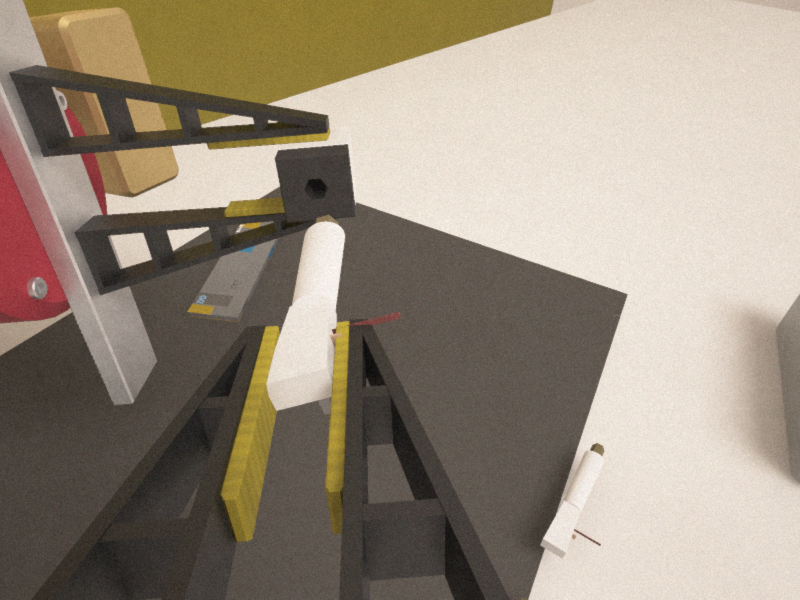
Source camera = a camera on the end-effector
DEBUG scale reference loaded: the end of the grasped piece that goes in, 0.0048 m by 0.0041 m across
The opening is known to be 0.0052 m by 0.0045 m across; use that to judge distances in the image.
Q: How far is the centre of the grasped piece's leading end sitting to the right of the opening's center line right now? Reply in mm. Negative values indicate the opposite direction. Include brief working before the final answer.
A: Tip at (326,225), opening at (316,189)
Gap along the axis ≈ 17.7 mm
Pushed straight in, it lands at (330,193)
Its miss has a component of 15.4 px to the right
Scale that way ≈ 4.68 px/mm
Offset = 15.4 / 4.68 = 3.3 mm
Answer: +3.3
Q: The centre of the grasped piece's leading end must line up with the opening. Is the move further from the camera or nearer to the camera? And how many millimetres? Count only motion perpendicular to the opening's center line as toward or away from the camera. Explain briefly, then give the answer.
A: Tip at (326,225), opening at (316,189)
Gap along the axis ≈ 17.7 mm
Pushed straight in, it lands at (330,193)
Its miss has a component of 1.6 px further from the camera
Scale that way ≈ 4.39 px/mm
Offset = 1.6 / 4.39 = 0.4 mm
Answer: 0.4 mm nearer
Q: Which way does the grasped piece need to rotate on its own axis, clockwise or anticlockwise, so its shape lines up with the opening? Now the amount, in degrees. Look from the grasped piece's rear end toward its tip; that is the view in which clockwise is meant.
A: 12° clockwise
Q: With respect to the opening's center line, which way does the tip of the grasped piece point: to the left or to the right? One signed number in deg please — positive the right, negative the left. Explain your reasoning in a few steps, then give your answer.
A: Tip at (326,225)
30 mm back along its center line: (313,308)
If it were straight, that would be at (315,308)
The difference has a component of 1.6 px to the left
At about 7.08 px/mm, that's 1.6 / 7.08 = 0.2 mm
Its rear end leans asin(0.2 / 30) = 0° that way
Answer: 0
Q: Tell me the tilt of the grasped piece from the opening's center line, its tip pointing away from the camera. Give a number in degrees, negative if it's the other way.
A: 0
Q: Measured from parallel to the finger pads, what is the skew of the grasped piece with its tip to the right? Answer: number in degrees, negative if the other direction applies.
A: 0
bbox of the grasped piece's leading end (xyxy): [314, 214, 338, 236]
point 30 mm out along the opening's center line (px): (303,248)
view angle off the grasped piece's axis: 23°
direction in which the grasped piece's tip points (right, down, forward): [-0.05, -0.51, 0.86]
